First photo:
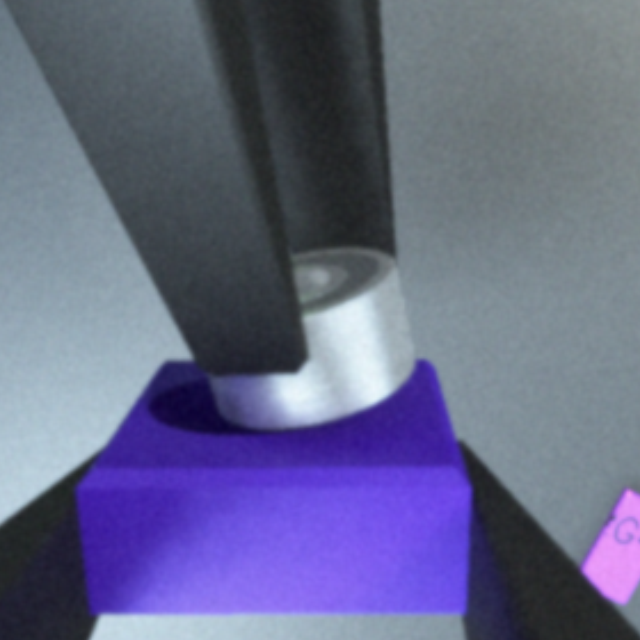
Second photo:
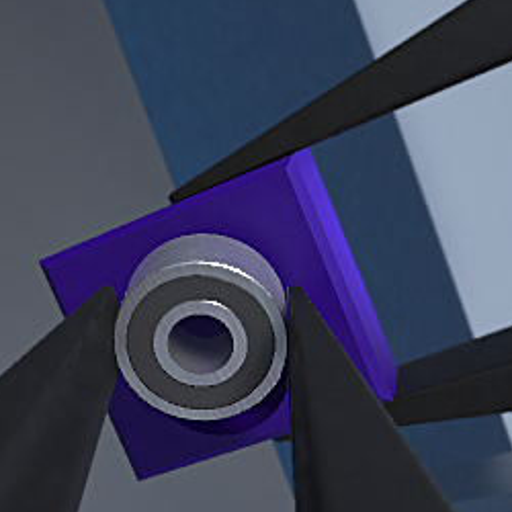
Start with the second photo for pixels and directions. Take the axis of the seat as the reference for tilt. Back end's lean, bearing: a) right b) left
a
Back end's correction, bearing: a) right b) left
b
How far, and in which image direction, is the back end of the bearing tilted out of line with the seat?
12° to the right
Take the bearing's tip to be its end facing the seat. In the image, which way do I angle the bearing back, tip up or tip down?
Tip down
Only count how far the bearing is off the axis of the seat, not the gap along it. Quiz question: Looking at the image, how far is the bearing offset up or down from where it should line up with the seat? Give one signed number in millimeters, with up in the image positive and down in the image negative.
+12.7 mm
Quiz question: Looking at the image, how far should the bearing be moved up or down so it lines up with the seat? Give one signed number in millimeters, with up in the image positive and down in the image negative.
-12.7 mm
